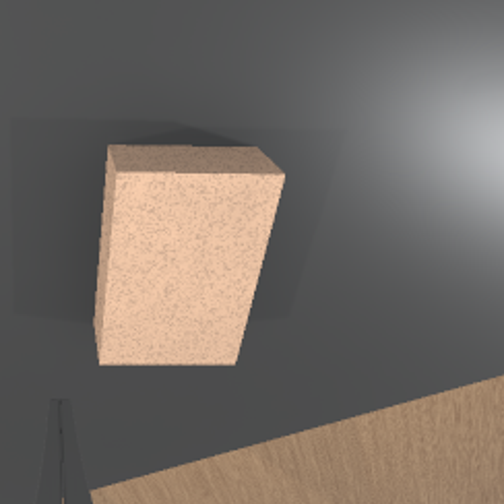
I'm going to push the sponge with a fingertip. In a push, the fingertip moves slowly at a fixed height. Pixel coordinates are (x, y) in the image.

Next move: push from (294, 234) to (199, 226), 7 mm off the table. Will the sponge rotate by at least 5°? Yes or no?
Yes
